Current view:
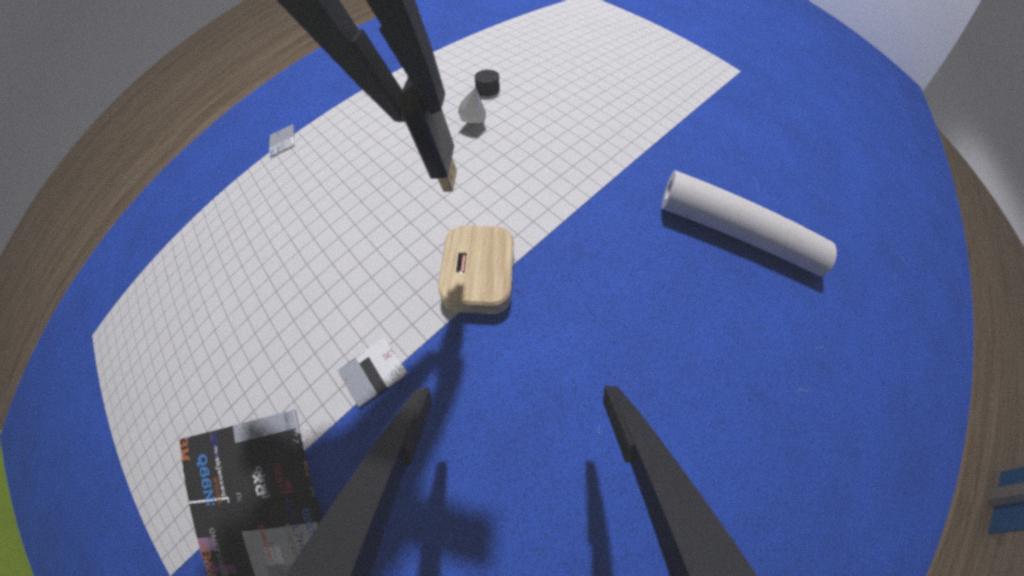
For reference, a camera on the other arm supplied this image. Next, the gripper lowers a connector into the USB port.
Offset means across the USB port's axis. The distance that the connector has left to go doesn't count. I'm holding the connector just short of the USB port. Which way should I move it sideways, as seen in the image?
Left.
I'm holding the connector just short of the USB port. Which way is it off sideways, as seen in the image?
Right.
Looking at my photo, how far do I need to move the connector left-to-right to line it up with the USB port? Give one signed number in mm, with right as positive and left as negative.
-3.1 mm
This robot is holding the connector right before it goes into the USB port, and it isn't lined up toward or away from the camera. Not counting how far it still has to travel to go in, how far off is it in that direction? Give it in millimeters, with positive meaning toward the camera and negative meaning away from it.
-8.2 mm
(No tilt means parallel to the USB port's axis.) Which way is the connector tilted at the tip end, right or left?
Right
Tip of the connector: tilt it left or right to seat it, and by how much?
Left by 7°
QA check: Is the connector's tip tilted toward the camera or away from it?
The tip is tilted 2° toward the camera.
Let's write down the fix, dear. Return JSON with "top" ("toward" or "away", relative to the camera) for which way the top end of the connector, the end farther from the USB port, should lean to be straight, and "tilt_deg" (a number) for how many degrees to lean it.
{"top": "toward", "tilt_deg": 2}
